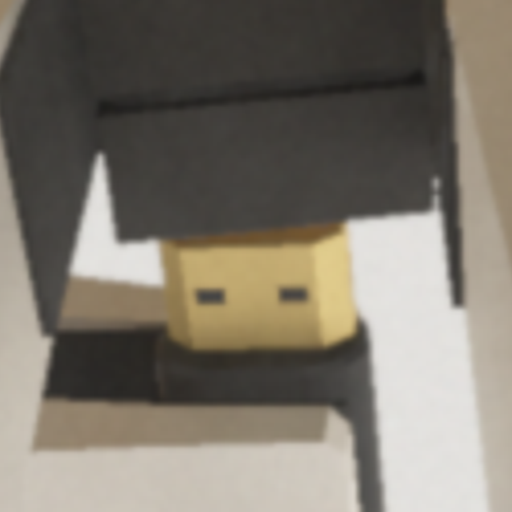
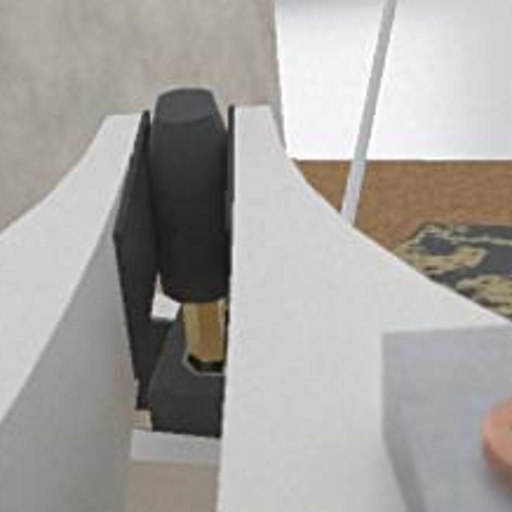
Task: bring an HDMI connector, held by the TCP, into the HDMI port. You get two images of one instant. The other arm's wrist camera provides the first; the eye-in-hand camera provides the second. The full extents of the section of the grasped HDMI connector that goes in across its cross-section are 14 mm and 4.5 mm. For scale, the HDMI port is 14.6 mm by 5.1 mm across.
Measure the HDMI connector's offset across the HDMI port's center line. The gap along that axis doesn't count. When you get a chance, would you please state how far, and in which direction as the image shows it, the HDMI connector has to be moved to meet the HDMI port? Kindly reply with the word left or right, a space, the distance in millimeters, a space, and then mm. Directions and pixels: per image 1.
right 2.1 mm
